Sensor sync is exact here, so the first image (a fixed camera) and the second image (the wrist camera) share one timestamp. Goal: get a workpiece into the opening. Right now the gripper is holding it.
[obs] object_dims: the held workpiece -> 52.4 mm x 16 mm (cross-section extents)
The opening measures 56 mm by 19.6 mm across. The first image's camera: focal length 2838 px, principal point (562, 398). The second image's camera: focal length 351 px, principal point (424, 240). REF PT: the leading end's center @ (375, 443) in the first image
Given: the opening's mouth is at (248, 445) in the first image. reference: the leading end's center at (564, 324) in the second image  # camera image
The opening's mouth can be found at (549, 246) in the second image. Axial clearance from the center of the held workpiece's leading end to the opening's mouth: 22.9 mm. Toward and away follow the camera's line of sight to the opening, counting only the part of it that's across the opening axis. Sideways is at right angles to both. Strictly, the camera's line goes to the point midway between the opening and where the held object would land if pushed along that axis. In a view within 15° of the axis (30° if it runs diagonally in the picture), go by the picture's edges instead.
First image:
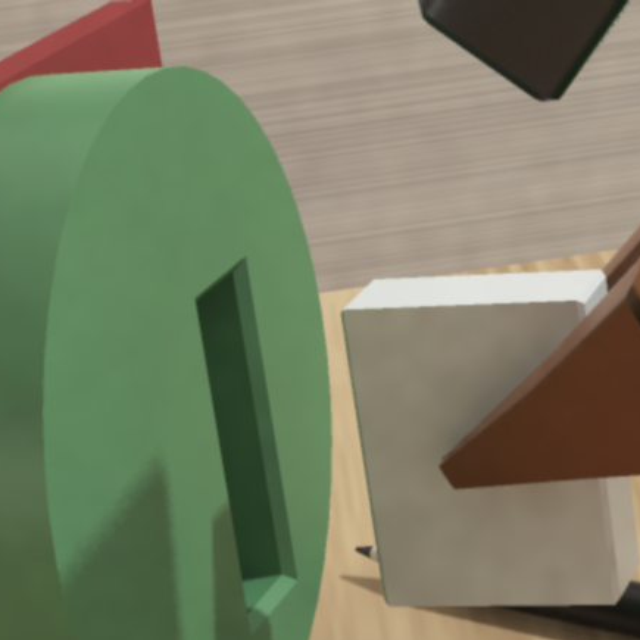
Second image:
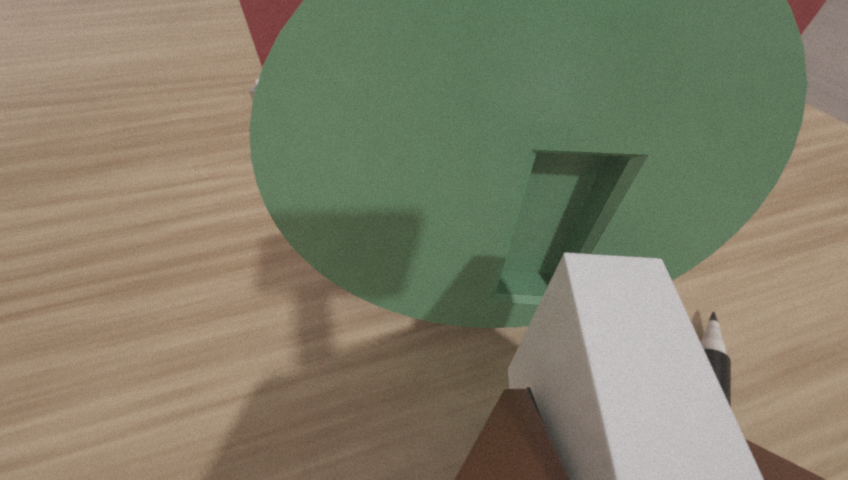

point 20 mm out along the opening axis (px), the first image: (359, 442)
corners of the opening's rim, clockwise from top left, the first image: (201, 306), (243, 270), (292, 574), (253, 620)
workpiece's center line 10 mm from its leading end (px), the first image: (432, 442)
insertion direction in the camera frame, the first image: [-0.96, 0.03, 0.27]
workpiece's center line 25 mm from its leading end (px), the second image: (589, 451)
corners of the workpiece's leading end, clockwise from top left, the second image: (566, 252), (651, 257), (562, 368), (511, 365)
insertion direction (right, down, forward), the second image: [0.08, -0.76, 0.65]
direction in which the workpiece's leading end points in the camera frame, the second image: [0.08, -0.75, 0.65]
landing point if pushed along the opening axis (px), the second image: (548, 246)
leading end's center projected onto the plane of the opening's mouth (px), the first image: (248, 446)

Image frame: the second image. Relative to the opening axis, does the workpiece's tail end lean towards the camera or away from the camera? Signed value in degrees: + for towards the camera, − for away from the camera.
0

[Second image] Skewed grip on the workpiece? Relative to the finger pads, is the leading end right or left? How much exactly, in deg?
right, 4°

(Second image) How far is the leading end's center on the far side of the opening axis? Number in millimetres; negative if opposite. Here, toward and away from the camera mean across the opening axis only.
+0.2

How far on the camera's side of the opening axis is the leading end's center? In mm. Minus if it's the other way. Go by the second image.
-0.2
